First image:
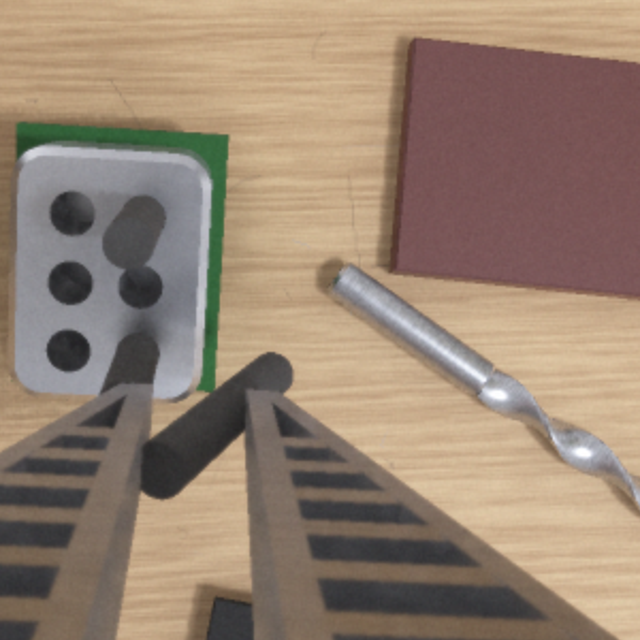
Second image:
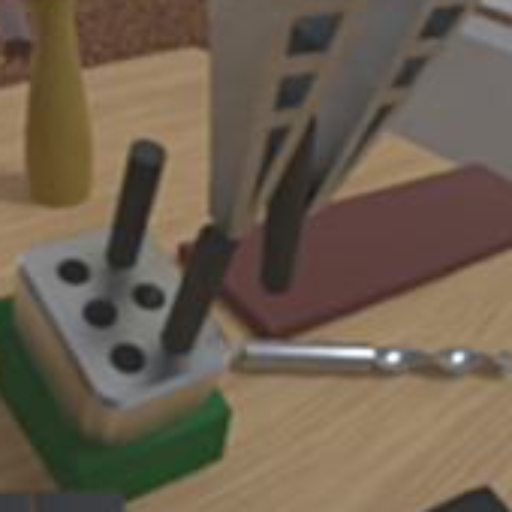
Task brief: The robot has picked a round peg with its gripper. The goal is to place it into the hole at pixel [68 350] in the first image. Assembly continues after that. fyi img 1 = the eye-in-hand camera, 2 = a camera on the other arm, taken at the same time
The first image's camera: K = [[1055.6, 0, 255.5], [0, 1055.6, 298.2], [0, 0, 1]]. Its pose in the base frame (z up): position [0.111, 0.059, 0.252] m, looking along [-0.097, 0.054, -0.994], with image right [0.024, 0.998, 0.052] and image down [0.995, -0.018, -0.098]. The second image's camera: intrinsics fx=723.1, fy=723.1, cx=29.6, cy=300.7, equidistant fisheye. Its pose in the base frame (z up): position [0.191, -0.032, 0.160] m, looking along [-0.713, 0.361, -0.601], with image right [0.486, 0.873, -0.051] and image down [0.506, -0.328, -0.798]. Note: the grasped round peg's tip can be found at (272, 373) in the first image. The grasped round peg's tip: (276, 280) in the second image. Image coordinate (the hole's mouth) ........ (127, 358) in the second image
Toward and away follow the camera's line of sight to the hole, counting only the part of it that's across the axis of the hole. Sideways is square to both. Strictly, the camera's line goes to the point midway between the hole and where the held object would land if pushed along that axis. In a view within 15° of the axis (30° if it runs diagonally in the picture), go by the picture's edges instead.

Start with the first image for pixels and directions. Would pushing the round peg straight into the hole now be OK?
Not yet. Swing the round peg's tail end 19.4° right, pivoting on its tip. Move the round peg 36.3 mm left and 2.1 mm up in the image. Then push it straight in.
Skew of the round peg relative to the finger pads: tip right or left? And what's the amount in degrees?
19.4° right
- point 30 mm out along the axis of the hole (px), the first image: (41, 398)
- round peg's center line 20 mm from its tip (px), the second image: (282, 228)
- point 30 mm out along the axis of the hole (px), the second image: (159, 263)
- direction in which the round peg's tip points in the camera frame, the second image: [0.23, 0.47, 0.85]
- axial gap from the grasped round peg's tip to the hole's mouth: 9.3 mm
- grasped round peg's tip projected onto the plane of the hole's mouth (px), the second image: (262, 305)
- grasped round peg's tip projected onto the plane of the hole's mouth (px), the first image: (269, 360)
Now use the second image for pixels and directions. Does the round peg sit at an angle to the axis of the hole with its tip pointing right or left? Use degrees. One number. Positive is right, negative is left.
+11.4
